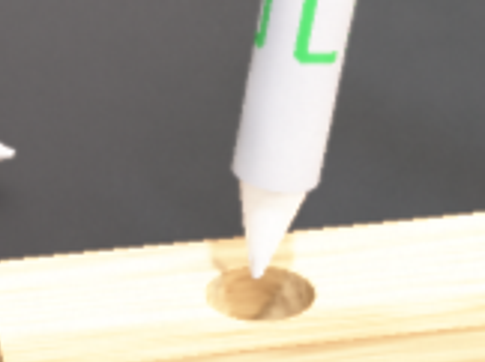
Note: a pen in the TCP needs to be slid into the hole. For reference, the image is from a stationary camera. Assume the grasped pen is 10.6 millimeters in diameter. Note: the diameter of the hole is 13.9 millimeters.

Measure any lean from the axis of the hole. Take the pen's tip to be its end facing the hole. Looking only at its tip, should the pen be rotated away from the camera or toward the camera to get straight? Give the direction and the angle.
Away from the camera, 5.2°
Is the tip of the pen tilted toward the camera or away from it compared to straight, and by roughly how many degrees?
Toward the camera, 5.2°
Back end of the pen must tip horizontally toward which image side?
Left
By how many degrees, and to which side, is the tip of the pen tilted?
8.9° to the left
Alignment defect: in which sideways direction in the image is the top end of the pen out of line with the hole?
Right
